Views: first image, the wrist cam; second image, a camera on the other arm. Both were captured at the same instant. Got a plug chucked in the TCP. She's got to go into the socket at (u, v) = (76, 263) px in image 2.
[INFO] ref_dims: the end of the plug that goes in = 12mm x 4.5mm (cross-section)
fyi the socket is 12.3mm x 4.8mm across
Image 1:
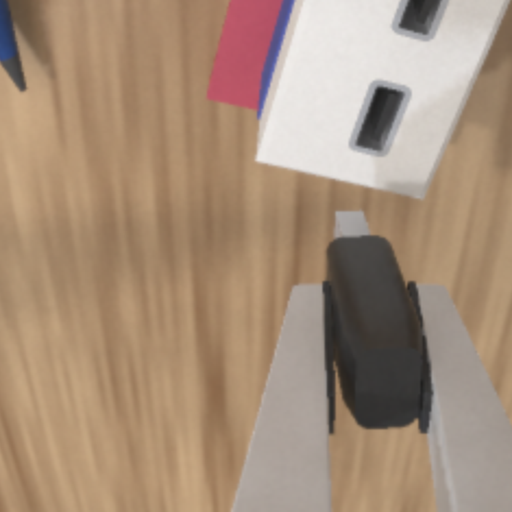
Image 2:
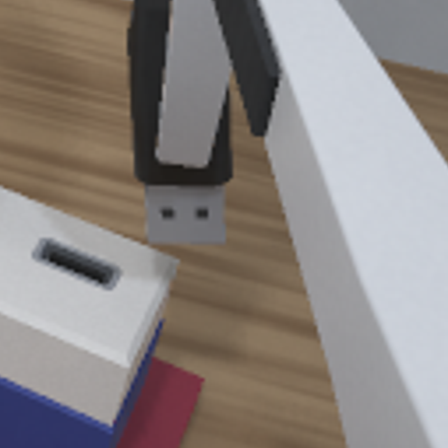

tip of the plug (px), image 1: [348, 244]
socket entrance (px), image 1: [379, 119]
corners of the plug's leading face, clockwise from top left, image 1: [335, 210], [363, 210], [361, 277], [334, 278]
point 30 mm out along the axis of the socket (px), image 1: [388, 239]
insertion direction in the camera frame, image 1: [0.03, -0.69, 0.72]
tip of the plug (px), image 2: [186, 237]
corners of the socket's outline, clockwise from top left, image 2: [46, 241], [115, 270], [107, 286], [37, 257]
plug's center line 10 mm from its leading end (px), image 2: [183, 182]
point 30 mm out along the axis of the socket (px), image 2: [116, 118]
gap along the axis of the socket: 14.2 mm
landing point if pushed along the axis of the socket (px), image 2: [165, 303]
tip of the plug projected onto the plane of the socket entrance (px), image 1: [347, 190]
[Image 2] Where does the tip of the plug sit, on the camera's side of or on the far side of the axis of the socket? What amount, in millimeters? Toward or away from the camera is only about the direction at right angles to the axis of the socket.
camera's side, 2.6 mm
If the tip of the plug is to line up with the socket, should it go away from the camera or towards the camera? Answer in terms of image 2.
away
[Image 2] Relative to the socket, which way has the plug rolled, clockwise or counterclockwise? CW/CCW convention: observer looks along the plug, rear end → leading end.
counterclockwise
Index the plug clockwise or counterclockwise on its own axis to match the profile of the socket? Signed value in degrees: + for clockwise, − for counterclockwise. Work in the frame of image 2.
15
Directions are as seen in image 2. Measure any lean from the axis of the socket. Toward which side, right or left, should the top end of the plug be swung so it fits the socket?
right
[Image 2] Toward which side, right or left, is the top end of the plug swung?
left
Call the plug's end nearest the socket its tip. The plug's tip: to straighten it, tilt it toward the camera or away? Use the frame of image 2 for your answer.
Away, by 3°.
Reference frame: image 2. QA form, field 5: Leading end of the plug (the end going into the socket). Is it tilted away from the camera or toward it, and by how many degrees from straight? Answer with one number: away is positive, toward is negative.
-3°
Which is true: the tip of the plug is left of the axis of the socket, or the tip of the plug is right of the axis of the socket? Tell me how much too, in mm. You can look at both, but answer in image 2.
right, 15.4 mm
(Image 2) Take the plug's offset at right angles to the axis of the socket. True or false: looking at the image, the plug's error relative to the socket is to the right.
True
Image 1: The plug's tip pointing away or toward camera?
away
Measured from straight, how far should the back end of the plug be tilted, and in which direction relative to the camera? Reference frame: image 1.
15°, away from the camera
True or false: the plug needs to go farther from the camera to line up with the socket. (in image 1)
False
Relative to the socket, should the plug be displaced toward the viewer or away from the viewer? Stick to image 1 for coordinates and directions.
Toward the viewer
